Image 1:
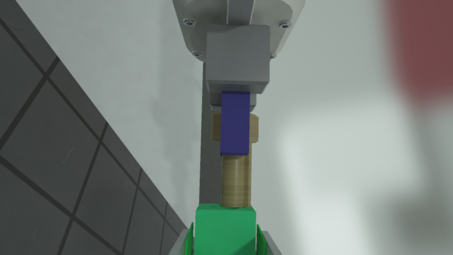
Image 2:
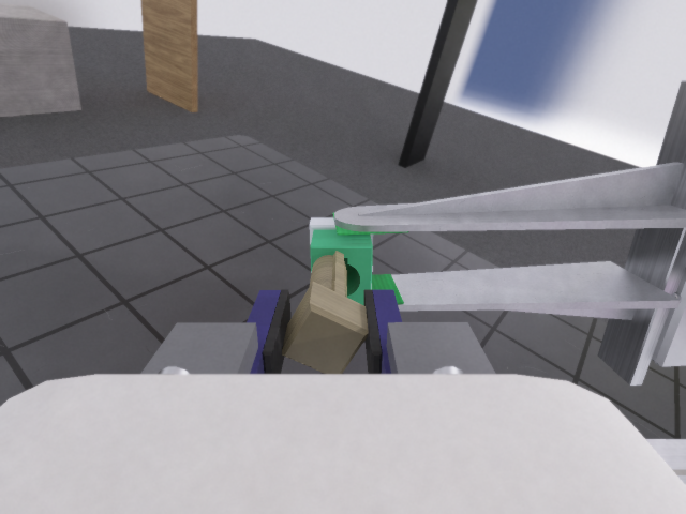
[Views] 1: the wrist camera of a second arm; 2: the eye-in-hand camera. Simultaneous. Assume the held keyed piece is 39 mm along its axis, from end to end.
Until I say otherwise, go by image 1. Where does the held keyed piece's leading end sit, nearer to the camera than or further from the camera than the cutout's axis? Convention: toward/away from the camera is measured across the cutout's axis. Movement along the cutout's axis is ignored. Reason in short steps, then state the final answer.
Image 1: leading end at [233, 205], cutout at [225, 206]
Image 2: leading end at [329, 270], cutout at [341, 280]
Let g be the gap along the axis, d the offset away from image 1's camera, and s the offset to the right in image 1
s ≈ 3.3 mm
In image 1 it looks 0.6 mm out along the axis: 0.99 g + 0.13 d = 0.6
In image 2 it looks -3.8 mm across the axis (right is positive): -1.0 d + 0.03 s = -3.8
Solving: g = 0.1 mm, d = 3.9 mm
Answer: Further
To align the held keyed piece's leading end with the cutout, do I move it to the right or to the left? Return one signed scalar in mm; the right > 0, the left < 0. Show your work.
Leading end at [233, 205], cutout at [225, 206]
Gap along the axis ≈ 0.1 mm
Pushed straight in, it lands at [233, 205]
Its miss has a component of 8.1 px to the right
Scale that way ≈ 2.45 px/mm
Offset = 8.1 / 2.45 = 3.3 mm
Answer: -3.3
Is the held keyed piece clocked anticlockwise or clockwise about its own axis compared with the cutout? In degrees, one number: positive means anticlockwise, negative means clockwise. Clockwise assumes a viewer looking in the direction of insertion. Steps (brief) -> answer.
Across its leading end, its midline runs from [220, 204] to [247, 206]
Matched to the cutout, that would run from [218, 205] to [248, 205]
So it's rolled about 29° clockwise
Answer: -29
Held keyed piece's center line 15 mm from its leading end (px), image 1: [234, 168]
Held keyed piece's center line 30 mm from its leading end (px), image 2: [325, 324]
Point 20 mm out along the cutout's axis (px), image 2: [341, 313]
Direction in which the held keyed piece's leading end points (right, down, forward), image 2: [0.01, -0.38, 0.92]
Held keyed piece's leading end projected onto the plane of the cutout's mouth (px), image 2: [329, 270]
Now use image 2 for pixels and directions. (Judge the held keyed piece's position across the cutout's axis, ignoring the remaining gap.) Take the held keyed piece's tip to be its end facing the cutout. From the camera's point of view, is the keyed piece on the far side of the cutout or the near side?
The near side
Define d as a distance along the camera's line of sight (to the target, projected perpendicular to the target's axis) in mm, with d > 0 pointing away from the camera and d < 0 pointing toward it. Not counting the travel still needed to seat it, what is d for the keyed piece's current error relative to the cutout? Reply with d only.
-3.3
